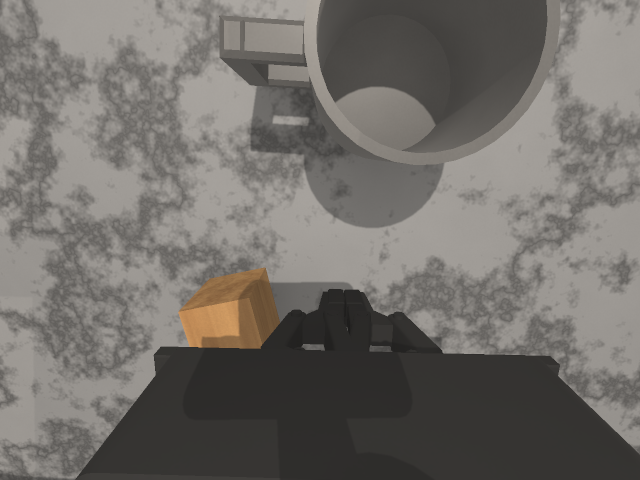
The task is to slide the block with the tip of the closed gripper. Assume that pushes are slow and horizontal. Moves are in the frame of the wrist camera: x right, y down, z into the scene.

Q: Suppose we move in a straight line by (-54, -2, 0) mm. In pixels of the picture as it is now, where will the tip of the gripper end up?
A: (235, 296)

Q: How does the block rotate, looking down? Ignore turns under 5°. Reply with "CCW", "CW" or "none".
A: CCW

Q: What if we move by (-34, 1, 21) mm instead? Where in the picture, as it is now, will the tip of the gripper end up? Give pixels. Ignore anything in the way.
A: (280, 296)

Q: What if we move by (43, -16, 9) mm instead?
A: (423, 267)
